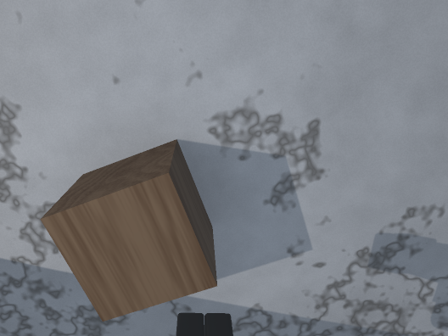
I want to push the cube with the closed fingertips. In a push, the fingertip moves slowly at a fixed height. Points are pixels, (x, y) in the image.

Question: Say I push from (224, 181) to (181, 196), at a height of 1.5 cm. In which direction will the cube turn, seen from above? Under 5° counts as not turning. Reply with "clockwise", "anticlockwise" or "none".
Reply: none

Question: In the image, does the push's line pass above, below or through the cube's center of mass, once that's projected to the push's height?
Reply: Through it

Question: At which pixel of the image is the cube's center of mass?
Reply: (142, 223)

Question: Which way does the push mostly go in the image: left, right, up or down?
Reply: left
